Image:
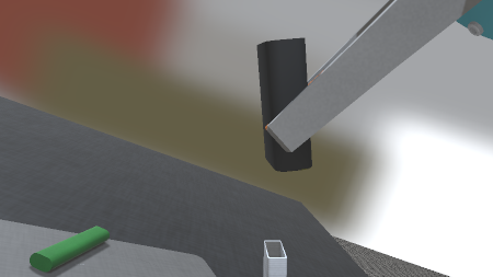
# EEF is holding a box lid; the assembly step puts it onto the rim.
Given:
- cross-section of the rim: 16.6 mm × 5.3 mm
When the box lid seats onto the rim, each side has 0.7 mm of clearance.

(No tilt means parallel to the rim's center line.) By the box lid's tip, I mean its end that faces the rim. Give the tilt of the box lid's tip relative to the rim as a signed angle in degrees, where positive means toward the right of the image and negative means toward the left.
+4°
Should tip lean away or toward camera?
toward
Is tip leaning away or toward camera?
away
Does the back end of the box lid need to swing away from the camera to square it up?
Yes
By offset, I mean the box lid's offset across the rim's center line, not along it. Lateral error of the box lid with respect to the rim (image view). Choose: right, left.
Right
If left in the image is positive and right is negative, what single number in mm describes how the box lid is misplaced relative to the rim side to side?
-3.4 mm
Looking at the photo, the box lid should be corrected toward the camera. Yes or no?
Yes
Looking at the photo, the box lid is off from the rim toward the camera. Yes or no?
No
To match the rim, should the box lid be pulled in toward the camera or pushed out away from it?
Pulled in
